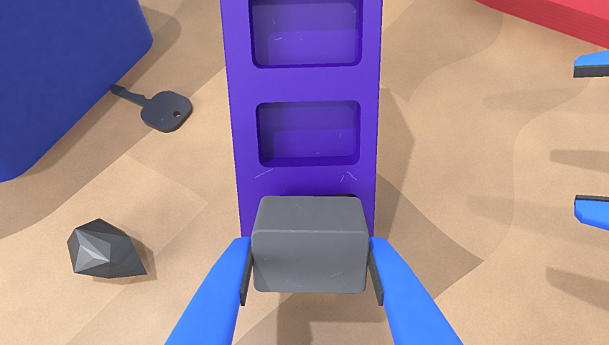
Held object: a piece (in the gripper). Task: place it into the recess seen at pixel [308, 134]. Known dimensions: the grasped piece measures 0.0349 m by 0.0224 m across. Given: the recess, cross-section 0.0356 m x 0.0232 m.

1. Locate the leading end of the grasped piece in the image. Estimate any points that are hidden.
(310, 224)

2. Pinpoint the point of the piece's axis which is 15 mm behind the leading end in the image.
(310, 247)

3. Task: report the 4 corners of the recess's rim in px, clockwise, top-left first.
(254, 102), (361, 99), (359, 165), (259, 167)

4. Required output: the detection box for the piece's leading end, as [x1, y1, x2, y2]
[261, 196, 359, 250]

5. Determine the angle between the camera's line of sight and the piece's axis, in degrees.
29 deg

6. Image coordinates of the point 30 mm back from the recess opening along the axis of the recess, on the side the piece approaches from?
(310, 163)

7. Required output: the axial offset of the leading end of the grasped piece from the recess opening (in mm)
8 mm

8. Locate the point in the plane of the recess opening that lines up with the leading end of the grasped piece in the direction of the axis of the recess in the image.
(310, 214)

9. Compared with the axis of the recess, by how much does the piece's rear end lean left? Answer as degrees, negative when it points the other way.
2

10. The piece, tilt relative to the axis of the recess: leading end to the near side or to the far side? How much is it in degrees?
Near side, 1 deg

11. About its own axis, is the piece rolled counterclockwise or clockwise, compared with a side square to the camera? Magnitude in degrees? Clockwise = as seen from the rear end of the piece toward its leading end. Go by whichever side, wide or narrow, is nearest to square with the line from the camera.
0 deg

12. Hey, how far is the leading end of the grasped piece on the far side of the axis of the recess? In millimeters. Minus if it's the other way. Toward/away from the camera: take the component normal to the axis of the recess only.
31

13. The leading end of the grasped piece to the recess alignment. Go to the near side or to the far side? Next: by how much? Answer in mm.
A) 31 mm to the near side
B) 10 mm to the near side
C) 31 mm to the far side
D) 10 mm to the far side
A
